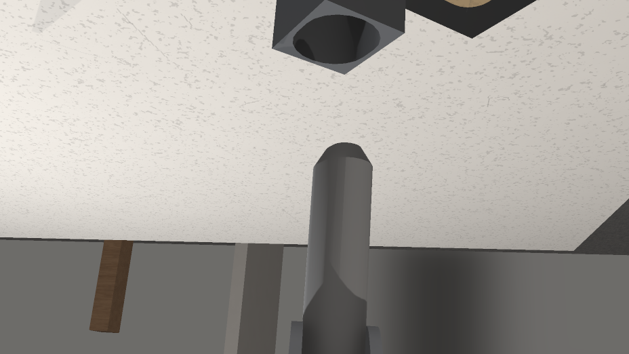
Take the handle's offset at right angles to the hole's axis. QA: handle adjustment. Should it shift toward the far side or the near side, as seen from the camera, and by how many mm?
Far side, 2.5 mm
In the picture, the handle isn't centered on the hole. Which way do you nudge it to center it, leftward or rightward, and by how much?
Leftward, 2.9 mm
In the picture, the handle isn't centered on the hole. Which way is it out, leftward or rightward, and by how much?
Rightward, 2.9 mm
